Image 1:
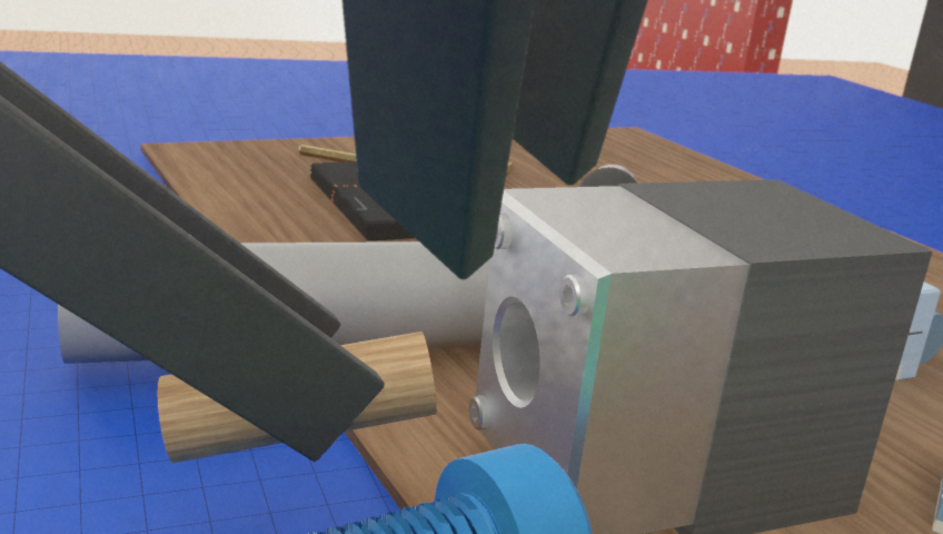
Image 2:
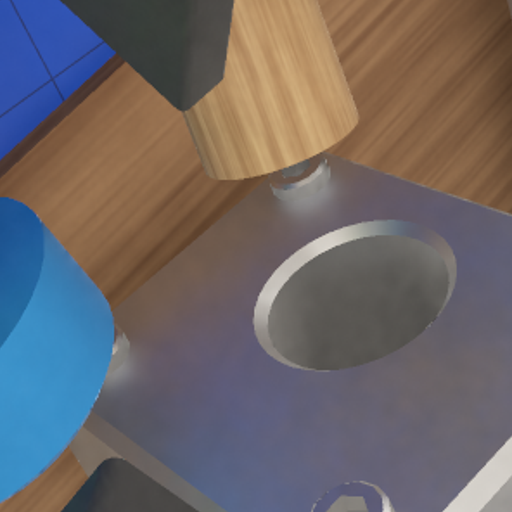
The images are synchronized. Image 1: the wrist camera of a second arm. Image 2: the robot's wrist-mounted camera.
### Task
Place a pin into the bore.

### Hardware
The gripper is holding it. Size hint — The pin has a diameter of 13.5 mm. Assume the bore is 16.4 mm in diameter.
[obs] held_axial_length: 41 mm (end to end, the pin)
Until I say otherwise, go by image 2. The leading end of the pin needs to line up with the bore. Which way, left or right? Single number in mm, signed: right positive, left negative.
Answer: 0.3

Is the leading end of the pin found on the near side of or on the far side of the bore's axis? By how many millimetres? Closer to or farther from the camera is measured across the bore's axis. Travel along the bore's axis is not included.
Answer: far side, 3.3 mm

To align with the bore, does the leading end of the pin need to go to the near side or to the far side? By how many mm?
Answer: near side, 3.3 mm

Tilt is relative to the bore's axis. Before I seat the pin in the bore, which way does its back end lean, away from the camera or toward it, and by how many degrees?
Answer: Away from the camera, by 14 degrees.

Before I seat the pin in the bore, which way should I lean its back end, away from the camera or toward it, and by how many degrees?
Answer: Toward the camera, by 14 degrees.
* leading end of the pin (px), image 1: (428, 372)
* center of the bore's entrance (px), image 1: (514, 351)
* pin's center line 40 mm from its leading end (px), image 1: (174, 418)
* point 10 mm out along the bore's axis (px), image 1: (458, 357)
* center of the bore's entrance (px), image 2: (352, 291)
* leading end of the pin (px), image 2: (281, 142)
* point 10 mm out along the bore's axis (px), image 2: (312, 202)
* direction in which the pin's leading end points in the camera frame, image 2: [0.35, 0.91, 0.22]
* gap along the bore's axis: 14.4 mm
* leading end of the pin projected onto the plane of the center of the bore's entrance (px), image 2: (339, 270)
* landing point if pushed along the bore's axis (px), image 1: (509, 364)

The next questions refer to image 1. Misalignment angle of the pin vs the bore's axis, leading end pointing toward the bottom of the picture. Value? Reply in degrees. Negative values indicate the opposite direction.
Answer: -4

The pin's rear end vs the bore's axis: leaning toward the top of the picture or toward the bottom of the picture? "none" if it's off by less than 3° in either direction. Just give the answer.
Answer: down

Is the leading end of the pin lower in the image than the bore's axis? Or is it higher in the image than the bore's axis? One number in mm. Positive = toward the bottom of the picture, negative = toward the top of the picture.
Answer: 2.0

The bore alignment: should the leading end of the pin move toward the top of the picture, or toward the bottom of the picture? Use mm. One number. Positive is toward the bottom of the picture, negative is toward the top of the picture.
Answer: -2.0
